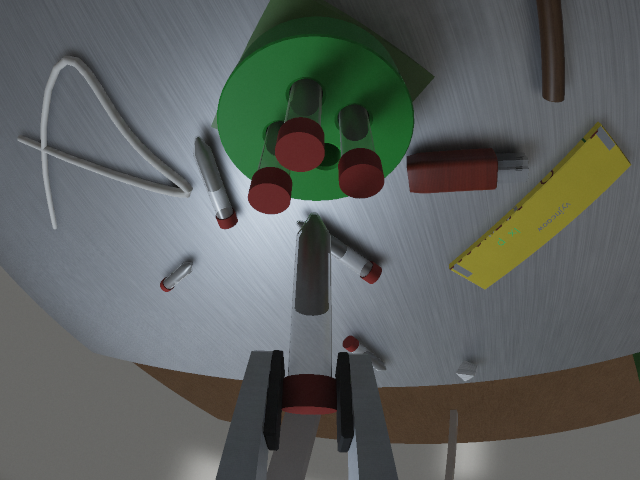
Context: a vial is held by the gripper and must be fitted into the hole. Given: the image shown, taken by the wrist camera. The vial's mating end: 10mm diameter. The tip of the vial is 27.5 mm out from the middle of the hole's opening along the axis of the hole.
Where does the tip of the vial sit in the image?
[314, 214]
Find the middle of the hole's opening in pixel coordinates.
[325, 156]
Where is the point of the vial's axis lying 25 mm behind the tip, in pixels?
[312, 285]
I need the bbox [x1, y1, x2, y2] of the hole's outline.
[310, 144, 340, 168]
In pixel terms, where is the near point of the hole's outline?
[326, 144]
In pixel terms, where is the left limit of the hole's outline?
[310, 156]
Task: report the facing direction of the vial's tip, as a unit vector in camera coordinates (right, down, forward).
[0.01, -0.78, 0.63]
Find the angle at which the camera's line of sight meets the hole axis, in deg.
36.6
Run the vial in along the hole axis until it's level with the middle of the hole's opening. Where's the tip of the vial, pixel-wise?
[316, 160]
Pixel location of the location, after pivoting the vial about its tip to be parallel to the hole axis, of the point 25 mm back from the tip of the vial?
[312, 285]
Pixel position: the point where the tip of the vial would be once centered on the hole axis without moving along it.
[325, 210]
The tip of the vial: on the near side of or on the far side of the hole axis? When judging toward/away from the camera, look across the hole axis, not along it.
Far side
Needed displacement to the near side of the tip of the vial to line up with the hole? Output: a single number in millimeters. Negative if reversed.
1.8
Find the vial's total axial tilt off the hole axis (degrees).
0.1
